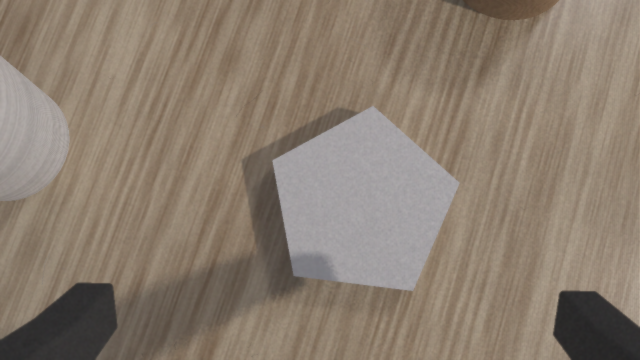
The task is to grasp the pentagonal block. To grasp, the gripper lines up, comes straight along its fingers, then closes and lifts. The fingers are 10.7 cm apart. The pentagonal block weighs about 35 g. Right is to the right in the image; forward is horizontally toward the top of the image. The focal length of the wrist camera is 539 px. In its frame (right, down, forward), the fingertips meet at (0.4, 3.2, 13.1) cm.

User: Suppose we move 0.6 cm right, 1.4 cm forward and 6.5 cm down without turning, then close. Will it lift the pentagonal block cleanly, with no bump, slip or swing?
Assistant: Yes

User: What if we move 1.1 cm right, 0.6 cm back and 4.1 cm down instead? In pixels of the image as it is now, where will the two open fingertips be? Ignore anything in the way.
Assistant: (197, 315) and (535, 321)

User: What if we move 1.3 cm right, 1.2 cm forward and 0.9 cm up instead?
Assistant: (160, 256) and (628, 264)
